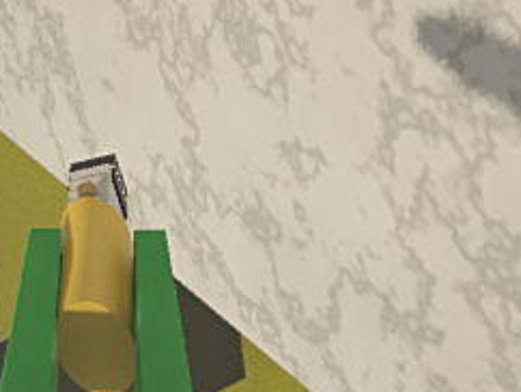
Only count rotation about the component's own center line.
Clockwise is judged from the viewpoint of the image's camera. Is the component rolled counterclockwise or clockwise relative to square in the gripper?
Counterclockwise

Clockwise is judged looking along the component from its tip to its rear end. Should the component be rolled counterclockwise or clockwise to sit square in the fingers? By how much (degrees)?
Counterclockwise, 17 degrees
